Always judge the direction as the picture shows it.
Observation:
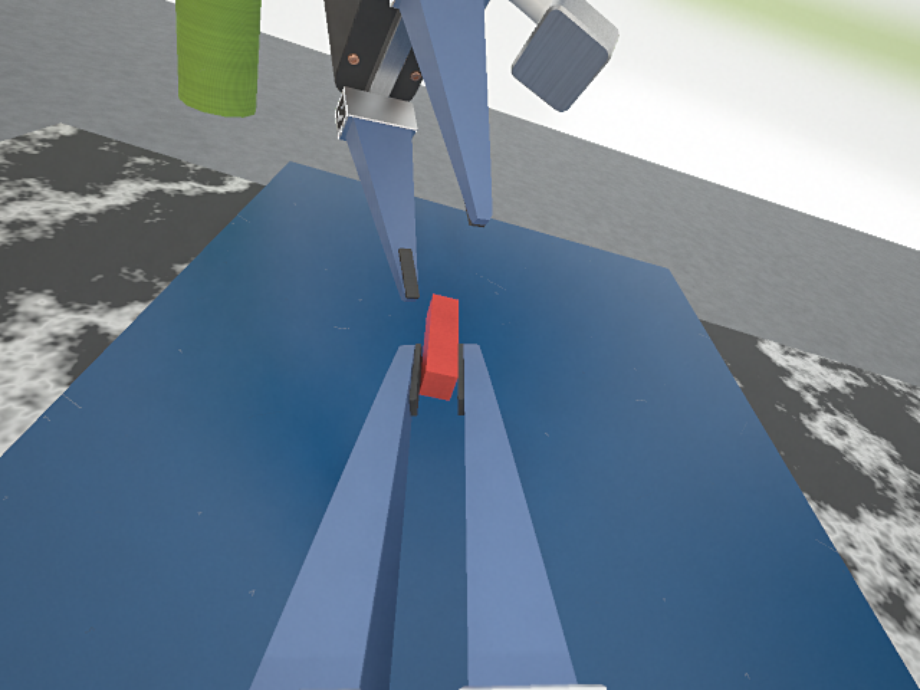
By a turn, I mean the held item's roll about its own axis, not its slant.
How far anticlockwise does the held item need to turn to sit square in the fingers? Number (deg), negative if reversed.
16
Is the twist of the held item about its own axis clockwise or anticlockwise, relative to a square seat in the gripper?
clockwise
